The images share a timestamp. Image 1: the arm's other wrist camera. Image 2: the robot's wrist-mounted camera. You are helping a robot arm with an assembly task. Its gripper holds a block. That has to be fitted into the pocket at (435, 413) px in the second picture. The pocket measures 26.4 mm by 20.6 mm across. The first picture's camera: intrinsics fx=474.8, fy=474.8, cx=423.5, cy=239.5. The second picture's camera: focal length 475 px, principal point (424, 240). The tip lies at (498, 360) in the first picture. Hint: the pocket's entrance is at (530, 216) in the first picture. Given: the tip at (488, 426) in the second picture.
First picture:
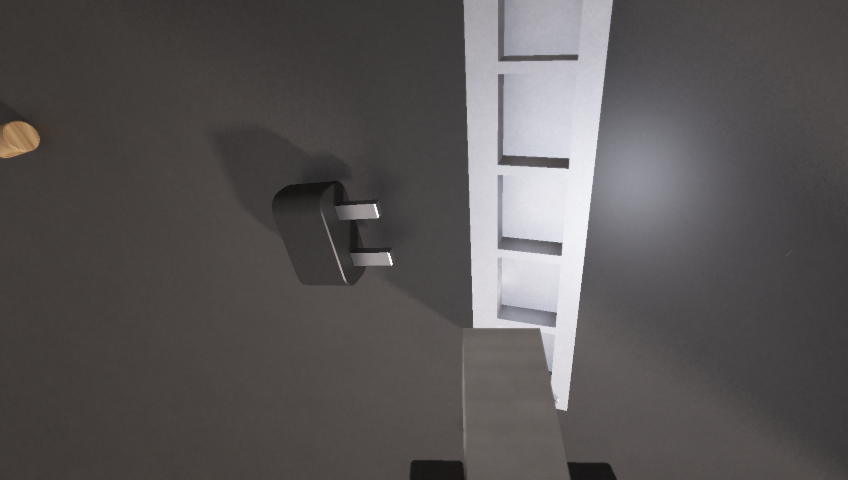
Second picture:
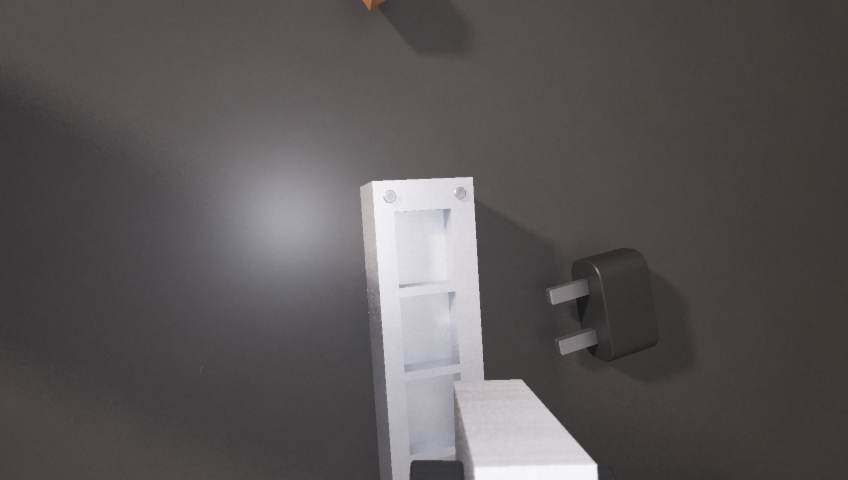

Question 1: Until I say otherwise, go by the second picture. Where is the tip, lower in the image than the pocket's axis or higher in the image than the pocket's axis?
higher
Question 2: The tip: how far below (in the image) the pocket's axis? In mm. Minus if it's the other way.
-15.3
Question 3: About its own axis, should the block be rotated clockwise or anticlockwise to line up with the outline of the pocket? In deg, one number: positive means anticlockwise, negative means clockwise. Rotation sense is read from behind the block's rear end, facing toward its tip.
3.1
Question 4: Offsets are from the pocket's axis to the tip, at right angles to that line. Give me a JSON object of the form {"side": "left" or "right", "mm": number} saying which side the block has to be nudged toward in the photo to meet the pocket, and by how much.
{"side": "right", "mm": 0.8}
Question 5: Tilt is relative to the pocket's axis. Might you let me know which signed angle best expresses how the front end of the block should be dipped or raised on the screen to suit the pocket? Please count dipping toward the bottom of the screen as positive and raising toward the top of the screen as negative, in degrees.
-5.9°
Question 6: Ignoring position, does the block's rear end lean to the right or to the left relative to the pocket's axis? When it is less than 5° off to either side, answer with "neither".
left
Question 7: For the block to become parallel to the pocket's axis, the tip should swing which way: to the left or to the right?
left
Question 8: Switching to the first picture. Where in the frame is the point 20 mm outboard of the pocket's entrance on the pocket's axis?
(519, 249)
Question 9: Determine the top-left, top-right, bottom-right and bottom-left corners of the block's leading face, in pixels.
(462, 327), (539, 327), (530, 389), (462, 388)
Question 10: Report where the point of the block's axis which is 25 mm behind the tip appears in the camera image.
(508, 458)
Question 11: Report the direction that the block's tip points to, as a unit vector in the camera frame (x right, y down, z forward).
[0.04, -0.61, 0.79]
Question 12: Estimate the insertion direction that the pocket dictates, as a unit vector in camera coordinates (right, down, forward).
[0.33, -0.50, 0.80]
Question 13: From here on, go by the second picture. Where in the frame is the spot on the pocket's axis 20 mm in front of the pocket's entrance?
(454, 437)
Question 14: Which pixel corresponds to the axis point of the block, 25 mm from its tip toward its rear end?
(504, 466)
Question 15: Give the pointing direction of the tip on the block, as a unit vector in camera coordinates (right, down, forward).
[0.00, 0.07, 1.00]
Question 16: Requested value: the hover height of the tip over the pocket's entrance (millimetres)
47.8 mm
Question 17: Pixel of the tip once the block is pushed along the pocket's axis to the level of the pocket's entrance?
(433, 371)
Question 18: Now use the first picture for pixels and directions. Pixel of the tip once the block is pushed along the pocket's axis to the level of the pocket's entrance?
(528, 257)
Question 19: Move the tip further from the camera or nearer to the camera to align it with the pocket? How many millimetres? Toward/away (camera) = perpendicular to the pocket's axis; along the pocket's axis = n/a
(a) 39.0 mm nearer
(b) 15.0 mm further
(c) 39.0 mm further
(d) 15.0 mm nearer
d
